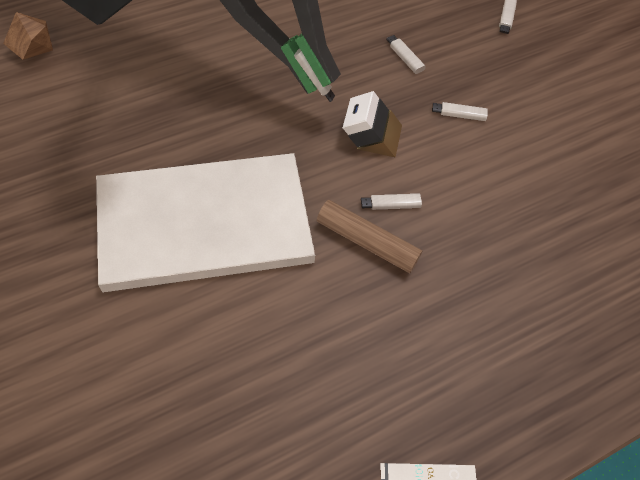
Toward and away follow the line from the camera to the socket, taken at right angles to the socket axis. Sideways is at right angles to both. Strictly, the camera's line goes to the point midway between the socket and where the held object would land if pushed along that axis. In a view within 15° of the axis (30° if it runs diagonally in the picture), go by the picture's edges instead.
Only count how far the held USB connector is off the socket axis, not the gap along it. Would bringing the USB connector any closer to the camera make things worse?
No
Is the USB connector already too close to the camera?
No
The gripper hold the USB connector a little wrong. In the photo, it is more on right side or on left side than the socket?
Left side
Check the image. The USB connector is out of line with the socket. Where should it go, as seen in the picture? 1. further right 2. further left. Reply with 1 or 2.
1
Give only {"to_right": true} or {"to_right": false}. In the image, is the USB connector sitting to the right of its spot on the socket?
{"to_right": false}
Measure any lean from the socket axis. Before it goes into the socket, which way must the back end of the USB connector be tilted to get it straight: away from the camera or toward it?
The back end must be tilted 13.3° toward the camera.
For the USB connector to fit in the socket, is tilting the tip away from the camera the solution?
Yes
